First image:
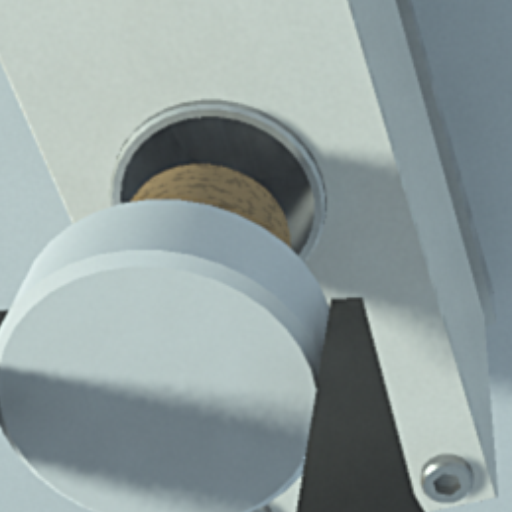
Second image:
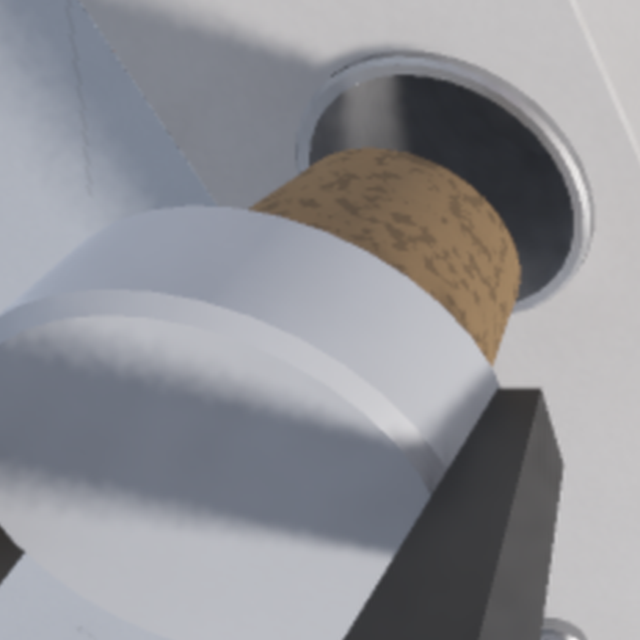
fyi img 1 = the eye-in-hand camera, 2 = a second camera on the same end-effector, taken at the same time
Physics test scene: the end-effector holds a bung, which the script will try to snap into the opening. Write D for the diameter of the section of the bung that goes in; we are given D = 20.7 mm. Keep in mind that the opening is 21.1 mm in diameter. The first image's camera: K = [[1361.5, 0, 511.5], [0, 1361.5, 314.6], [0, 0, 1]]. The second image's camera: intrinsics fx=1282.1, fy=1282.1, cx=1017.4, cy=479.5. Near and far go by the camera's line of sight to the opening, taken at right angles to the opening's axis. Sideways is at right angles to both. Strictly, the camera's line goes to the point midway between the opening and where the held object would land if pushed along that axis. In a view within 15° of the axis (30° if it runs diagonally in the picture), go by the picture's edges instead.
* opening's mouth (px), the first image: (218, 205)
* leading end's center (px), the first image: (207, 239)
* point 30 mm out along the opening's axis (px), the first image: (176, 350)
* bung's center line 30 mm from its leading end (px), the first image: (160, 400)
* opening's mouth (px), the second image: (443, 198)
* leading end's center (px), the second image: (405, 251)
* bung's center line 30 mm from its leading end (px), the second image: (215, 503)
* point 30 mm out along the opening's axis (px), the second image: (278, 416)
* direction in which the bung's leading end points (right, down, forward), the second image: [0.01, -0.64, 0.77]
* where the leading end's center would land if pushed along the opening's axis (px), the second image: (444, 200)
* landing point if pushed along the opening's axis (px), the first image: (217, 204)

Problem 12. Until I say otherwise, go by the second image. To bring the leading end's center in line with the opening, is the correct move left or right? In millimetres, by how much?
left, 0.1 mm
